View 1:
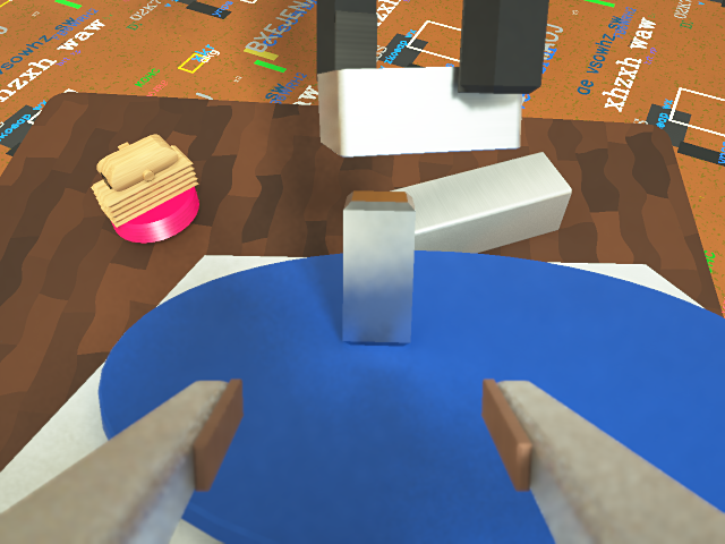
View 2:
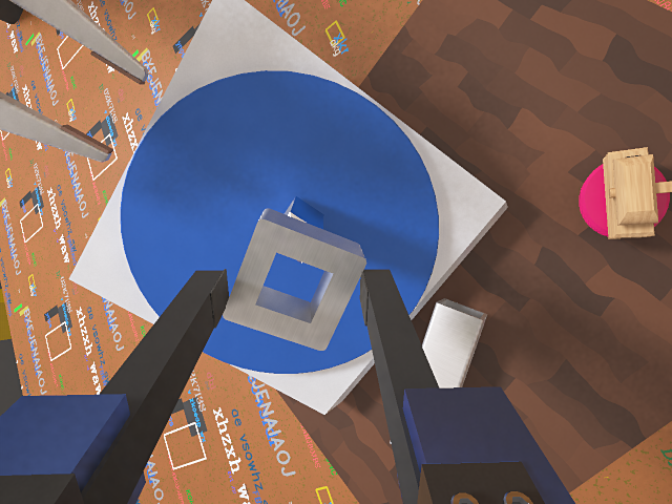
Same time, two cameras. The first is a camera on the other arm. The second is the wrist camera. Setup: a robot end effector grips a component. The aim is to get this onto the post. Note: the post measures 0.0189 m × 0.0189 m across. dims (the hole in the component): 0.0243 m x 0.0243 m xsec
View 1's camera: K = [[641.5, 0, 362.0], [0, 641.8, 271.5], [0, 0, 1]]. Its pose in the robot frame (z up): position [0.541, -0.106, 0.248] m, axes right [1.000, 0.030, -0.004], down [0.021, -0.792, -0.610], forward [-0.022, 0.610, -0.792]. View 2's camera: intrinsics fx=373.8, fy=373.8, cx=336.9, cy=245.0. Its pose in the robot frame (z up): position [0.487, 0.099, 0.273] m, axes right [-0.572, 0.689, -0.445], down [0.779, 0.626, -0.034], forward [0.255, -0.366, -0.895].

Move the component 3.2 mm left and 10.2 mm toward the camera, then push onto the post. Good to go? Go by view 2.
No. Swing the component's tail end 2° left, pivoting on its leading end. Roll it 12° clockwise, as seen from its tail end. Then make that move, and slide it straight on.

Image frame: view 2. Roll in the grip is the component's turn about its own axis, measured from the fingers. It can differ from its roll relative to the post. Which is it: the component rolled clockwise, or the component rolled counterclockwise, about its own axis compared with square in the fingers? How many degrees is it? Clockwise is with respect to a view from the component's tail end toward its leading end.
clockwise, 23°
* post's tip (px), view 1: (379, 196)
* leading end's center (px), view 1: (411, 145)
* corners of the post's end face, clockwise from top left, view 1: (353, 190), (405, 191), (408, 202), (351, 201)
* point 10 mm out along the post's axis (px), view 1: (380, 159)
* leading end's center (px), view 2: (295, 271)
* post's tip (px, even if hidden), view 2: (295, 239)
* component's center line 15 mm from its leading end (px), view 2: (294, 284)
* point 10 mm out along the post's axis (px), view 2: (293, 246)
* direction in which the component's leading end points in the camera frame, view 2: [-0.07, -0.31, 0.95]
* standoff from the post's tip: 13.2 mm
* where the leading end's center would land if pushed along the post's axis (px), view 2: (297, 260)
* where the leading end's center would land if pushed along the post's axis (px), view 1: (409, 192)

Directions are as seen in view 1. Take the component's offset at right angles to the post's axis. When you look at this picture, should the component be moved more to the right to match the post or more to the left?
left

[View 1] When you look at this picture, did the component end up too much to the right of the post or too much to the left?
right
